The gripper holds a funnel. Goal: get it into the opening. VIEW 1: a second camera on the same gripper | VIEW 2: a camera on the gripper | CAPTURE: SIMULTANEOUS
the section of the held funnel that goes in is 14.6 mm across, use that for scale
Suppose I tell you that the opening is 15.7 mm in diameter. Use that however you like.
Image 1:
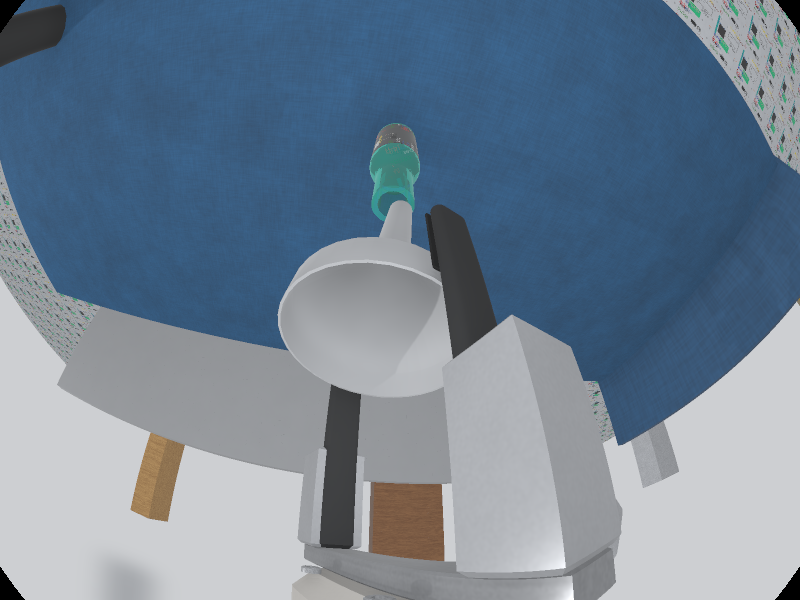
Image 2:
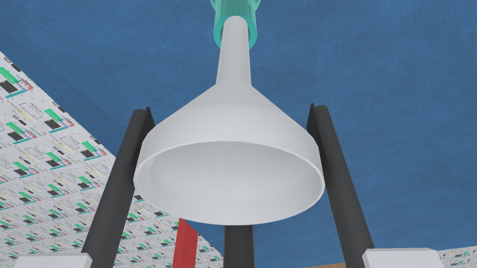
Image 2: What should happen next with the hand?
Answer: Swing the funnel's back end 6 degrees nearer to the camera, pivoting on its leading end. Shift the funnel 4.9 mm further from the camera. Then slide it straight in.
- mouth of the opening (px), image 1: (393, 204)
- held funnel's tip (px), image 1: (400, 210)
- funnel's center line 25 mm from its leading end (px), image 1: (396, 233)
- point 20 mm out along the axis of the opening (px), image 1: (392, 225)
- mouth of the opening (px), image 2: (235, 35)
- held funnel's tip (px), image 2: (235, 26)
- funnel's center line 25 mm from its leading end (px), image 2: (234, 59)
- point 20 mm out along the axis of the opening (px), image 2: (235, 56)
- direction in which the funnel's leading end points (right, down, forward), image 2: [0.02, -0.80, 0.60]
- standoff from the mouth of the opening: 1.0 mm
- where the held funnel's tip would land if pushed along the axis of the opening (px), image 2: (235, 25)
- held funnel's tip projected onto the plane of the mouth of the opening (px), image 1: (400, 209)
